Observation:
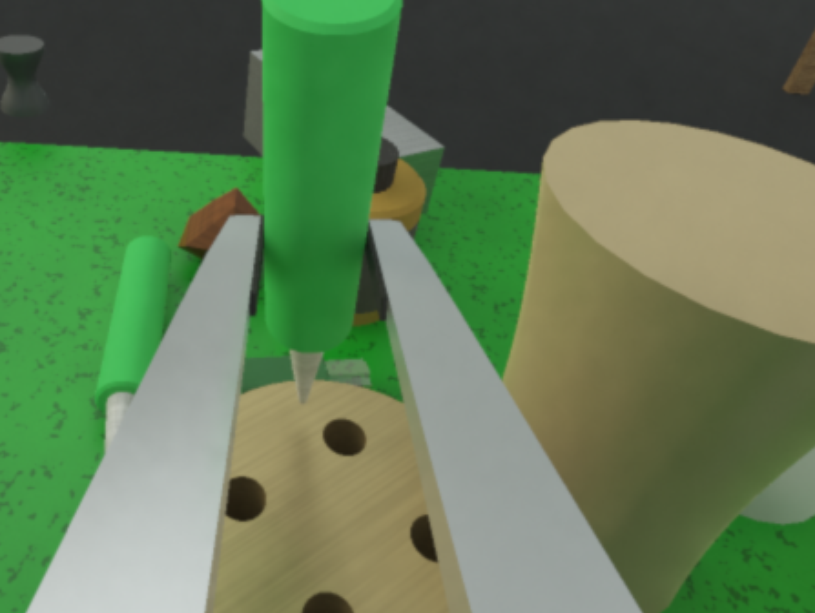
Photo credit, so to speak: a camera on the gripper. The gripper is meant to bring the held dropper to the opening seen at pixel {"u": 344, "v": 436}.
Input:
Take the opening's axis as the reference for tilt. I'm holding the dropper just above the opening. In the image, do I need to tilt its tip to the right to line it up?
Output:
No
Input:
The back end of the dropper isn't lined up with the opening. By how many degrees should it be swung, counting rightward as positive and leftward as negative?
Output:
+2°
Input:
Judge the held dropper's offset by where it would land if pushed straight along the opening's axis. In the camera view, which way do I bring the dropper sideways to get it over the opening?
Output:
To the right
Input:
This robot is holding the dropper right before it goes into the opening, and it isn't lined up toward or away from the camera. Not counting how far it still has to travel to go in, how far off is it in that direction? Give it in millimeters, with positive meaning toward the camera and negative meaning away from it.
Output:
-2 mm
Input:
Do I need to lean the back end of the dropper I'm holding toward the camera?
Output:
No.
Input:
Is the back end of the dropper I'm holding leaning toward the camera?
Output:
Yes.
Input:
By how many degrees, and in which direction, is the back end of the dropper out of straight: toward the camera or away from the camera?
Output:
13°, toward the camera
